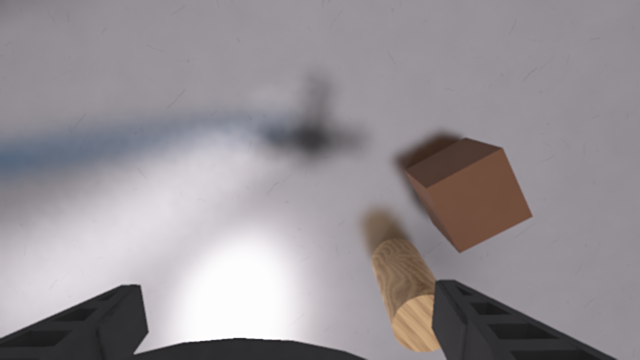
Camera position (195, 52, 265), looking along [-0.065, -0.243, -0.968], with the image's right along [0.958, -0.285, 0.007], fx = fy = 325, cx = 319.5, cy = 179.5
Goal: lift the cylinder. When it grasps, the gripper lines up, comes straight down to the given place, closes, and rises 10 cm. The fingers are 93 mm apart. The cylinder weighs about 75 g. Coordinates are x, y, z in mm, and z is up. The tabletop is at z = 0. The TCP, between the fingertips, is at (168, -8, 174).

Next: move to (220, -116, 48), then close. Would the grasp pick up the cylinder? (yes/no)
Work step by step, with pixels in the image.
Open fingertips: (350, 303) and (471, 301)
Their height above the table: 48 mm
Way in: clear.
The fingers overlap it by 36 mm from their tips.
Width at the pads: 42 mm
Once gripped, the pads press on it head-on.
Weight: about 75 g
Center of mass: (408, 287), 10 mm horizontally from the middle of where it's gripped
The pads can hold that.
Answer: yes

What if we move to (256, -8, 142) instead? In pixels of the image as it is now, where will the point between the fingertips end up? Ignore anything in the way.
(506, 200)
